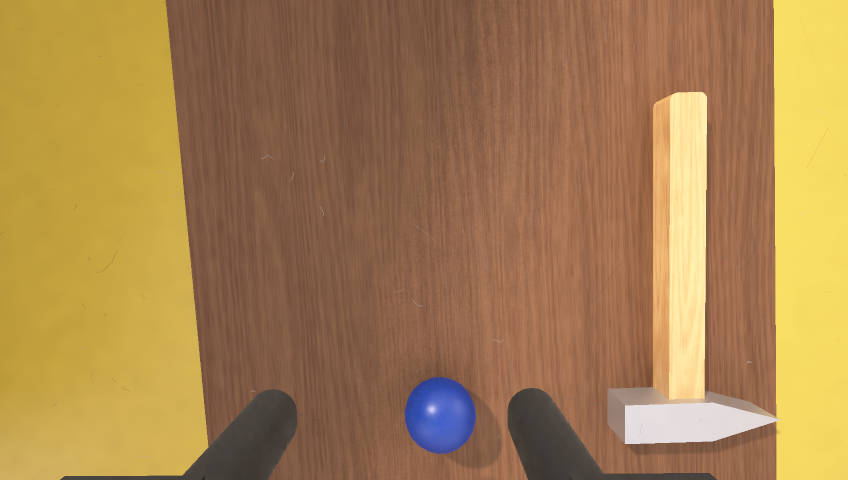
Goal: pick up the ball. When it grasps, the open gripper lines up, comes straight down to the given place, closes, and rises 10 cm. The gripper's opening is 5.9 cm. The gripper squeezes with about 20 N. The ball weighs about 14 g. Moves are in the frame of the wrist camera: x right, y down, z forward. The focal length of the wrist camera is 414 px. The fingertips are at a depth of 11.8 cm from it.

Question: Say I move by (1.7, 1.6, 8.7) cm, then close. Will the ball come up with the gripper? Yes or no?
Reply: No
